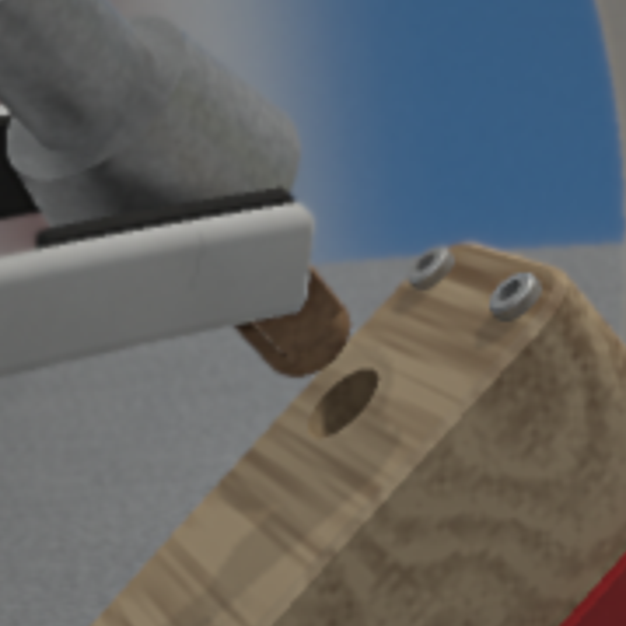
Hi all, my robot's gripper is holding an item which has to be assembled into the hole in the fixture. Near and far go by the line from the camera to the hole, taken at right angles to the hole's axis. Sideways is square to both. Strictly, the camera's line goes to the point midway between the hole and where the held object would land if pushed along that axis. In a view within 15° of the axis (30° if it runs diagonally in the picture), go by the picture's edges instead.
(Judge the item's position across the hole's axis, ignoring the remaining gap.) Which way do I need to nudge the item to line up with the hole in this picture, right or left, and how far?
Left, 2.2 mm
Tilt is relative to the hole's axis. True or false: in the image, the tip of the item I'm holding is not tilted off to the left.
False
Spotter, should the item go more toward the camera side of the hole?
No
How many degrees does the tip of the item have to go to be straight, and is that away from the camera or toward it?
21°, toward the camera
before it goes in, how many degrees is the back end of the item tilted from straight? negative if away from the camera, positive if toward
+21°
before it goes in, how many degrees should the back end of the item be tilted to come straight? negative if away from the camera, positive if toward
-21°
